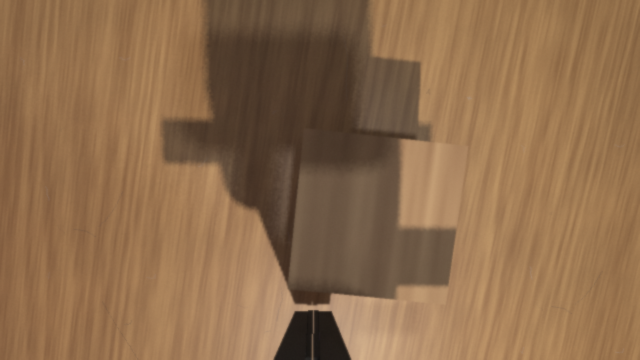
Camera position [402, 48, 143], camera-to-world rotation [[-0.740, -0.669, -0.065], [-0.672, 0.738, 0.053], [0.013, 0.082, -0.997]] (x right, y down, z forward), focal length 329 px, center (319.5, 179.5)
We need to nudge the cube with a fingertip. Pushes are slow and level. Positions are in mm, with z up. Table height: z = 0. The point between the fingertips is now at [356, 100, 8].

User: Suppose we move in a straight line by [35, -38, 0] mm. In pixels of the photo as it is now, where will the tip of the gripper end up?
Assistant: [311, 196]

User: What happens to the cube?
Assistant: It slides, and turns clockwise by about 25° (seen from above).
